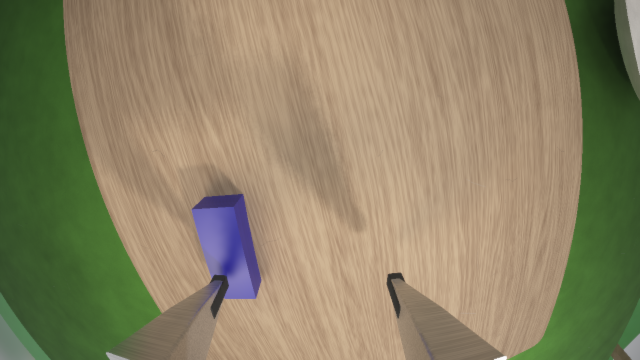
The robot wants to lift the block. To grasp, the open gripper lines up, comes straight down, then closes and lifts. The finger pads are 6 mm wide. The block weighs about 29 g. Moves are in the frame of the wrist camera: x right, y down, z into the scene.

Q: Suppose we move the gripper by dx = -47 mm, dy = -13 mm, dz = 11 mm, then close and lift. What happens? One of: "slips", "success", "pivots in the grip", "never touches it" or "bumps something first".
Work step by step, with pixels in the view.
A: Open fingertips: (166, 248) and (304, 253)
Their height above the table: 11 mm
Way in: clear.
The fingers overlap it by 9 mm from their tips.
Width at the pads: 25 mm
Once gripped, the pads press on it head-on.
Weight: about 29 g
Center of mass: (229, 249), 2 mm horizontally from the middle of where it's gripped
The pads can hold that.
Answer: success

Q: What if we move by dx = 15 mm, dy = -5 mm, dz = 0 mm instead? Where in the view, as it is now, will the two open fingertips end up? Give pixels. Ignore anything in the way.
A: (253, 274) and (413, 269)

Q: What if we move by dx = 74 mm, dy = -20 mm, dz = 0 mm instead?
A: (357, 250) and (497, 237)

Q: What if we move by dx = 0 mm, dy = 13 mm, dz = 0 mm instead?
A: (229, 300) and (385, 299)
